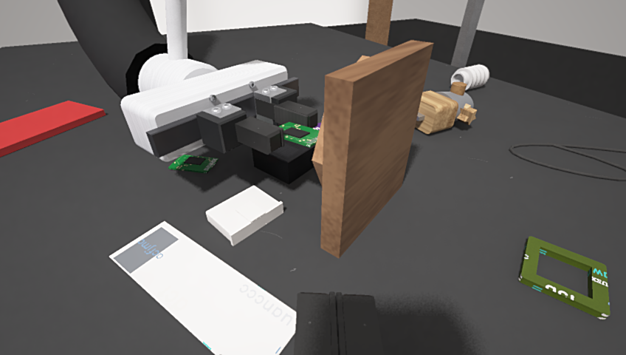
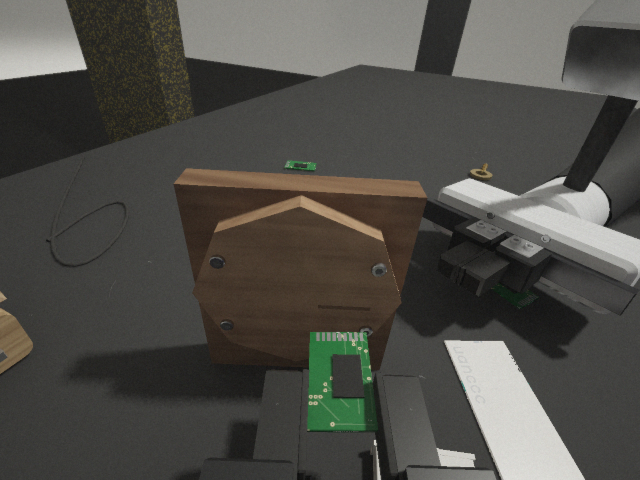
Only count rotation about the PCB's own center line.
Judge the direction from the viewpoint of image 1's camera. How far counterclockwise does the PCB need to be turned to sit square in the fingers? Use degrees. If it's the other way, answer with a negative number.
4
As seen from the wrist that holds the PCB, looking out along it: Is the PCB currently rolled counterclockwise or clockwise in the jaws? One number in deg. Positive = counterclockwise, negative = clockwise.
4
